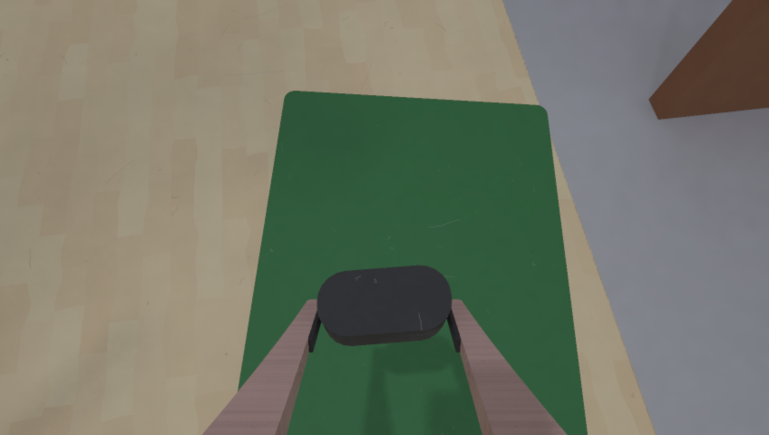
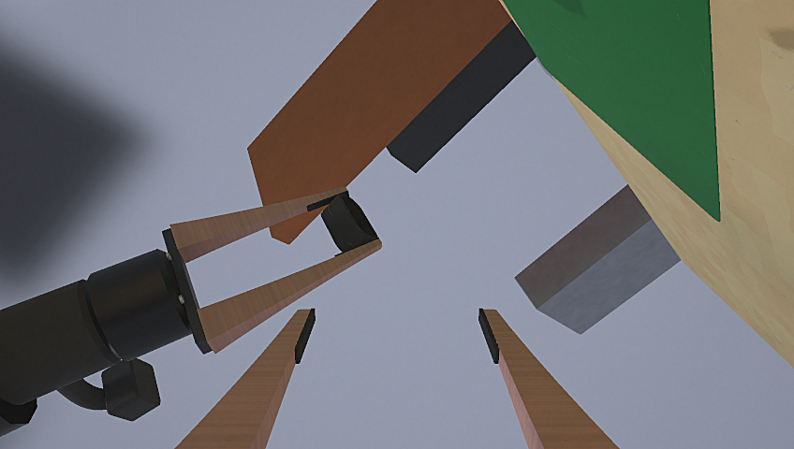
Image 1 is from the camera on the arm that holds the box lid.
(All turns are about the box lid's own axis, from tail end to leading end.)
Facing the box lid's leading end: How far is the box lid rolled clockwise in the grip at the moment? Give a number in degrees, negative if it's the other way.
5
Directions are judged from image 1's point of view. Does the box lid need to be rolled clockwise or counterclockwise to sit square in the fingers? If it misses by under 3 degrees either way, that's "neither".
clockwise
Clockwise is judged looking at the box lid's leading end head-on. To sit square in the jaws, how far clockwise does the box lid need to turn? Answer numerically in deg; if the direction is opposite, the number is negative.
-5
